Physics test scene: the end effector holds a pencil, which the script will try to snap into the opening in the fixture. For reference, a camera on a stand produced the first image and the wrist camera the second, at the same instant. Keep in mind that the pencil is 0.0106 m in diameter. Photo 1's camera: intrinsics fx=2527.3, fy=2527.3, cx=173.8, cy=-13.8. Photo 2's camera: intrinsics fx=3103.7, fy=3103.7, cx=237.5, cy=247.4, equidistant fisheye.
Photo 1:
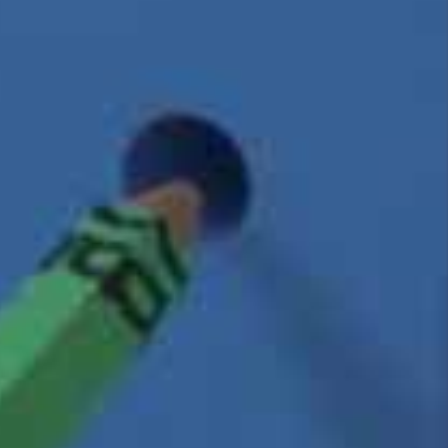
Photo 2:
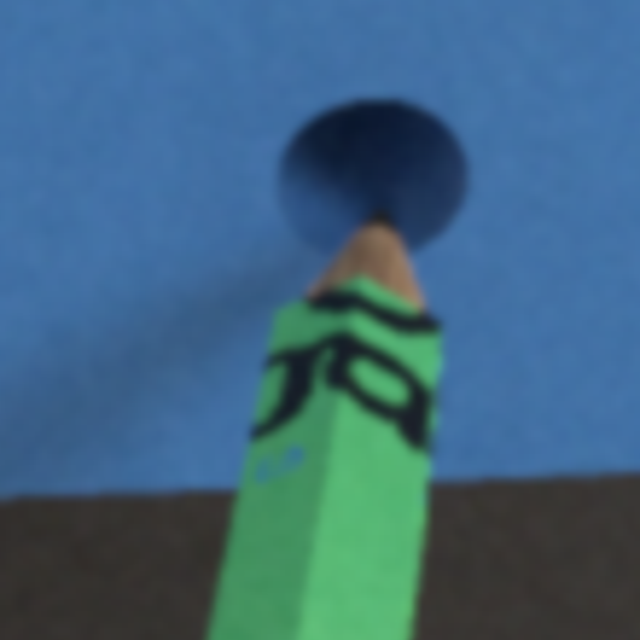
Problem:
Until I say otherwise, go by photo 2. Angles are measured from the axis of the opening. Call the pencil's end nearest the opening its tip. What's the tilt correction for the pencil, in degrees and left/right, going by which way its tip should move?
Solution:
11° left
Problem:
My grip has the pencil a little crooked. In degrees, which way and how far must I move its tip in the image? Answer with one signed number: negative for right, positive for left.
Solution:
11°
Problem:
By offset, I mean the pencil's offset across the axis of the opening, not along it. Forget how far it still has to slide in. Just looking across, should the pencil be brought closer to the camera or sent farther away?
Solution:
closer
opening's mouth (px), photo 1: (186, 181)
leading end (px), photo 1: (199, 181)
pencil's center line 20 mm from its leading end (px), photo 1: (102, 296)
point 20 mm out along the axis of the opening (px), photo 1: (84, 249)
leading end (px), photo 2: (381, 216)
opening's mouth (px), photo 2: (372, 181)
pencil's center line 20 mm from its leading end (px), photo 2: (348, 417)
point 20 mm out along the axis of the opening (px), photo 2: (407, 378)
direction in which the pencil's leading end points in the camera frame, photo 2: [0.13, -0.55, 0.83]
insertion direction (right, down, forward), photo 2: [-0.06, -0.55, 0.83]
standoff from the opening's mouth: 1.1 mm
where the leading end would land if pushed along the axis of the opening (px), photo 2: (379, 205)
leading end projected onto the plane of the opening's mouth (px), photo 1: (205, 177)
